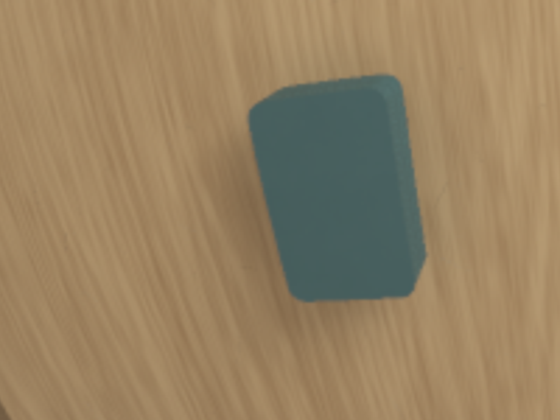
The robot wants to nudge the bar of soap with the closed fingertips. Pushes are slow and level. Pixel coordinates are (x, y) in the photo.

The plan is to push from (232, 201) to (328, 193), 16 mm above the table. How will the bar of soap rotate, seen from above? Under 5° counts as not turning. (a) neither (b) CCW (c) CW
a
